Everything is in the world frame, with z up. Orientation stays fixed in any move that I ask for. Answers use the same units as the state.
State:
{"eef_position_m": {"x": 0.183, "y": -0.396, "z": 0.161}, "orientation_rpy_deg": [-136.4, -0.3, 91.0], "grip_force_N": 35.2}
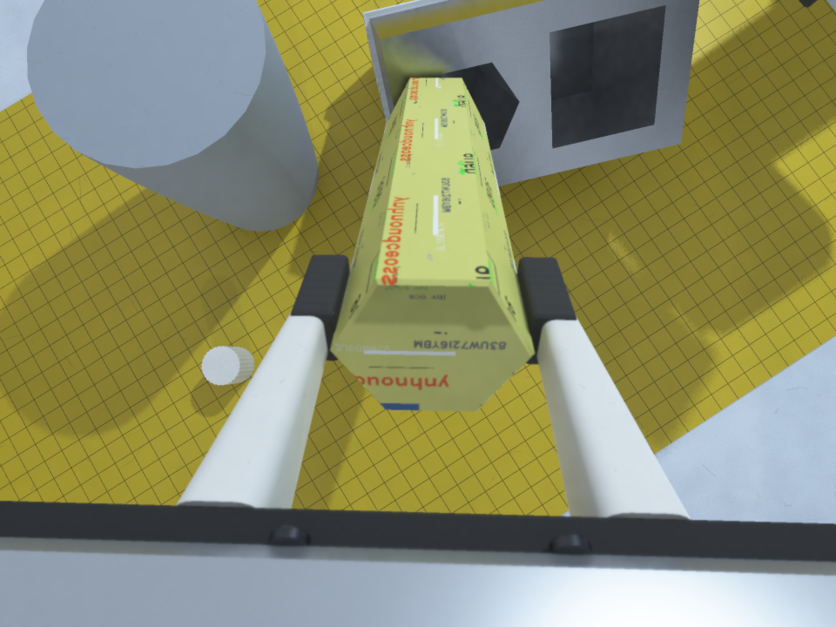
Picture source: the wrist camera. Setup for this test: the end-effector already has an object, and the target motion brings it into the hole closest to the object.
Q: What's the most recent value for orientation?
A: [-136.4, -0.3, 91.0]
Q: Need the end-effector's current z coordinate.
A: 0.161 m
